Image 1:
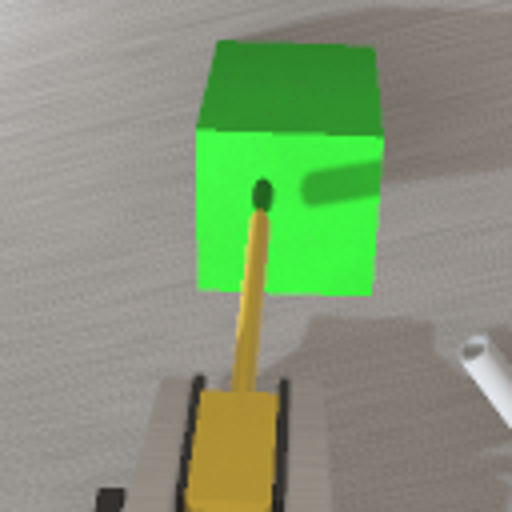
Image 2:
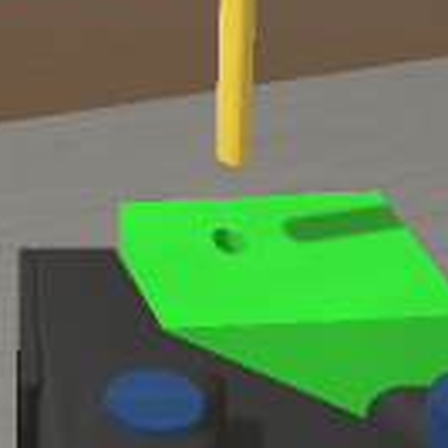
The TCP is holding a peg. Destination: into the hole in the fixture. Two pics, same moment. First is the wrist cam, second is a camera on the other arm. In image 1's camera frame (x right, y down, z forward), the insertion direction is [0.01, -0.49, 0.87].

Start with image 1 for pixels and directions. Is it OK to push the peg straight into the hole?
Yes. It's lined up and straight, so push it straight in.
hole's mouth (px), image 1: [263, 197]
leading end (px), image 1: [259, 227]
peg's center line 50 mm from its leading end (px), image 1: [241, 404]
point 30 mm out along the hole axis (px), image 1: [254, 284]
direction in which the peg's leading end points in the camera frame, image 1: [0.01, -0.49, 0.87]
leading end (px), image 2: [232, 156]
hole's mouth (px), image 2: [230, 240]
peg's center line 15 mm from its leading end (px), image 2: [236, 34]
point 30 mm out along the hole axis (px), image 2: [237, 1]
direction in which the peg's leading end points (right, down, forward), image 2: [0.06, 0.90, 0.44]
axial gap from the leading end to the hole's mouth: 11 mm
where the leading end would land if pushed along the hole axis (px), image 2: [230, 240]
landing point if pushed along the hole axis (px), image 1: [263, 197]
